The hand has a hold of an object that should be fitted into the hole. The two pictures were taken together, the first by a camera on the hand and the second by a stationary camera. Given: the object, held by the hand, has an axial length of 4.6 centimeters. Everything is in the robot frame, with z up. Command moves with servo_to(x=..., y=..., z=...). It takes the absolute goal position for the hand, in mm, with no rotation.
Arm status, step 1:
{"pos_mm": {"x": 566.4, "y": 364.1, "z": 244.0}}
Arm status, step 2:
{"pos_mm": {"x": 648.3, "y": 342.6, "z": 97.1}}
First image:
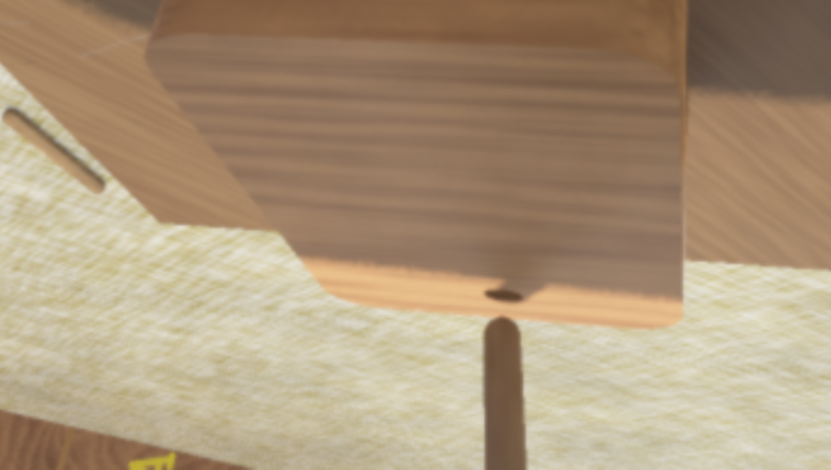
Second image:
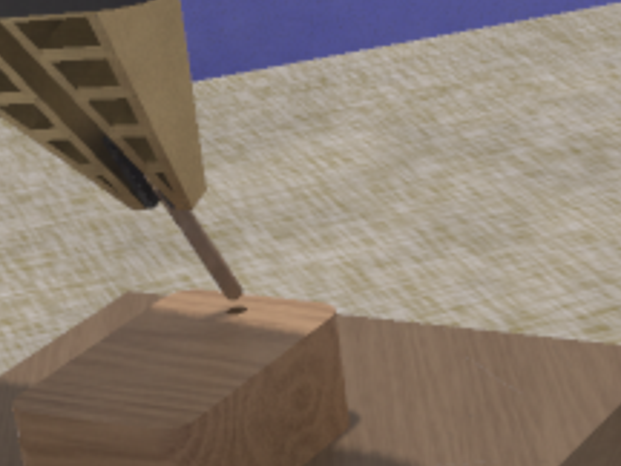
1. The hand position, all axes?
{"x": 648.3, "y": 342.6, "z": 97.1}
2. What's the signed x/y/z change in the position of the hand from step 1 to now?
{"x": 81.9, "y": -21.5, "z": -146.9}
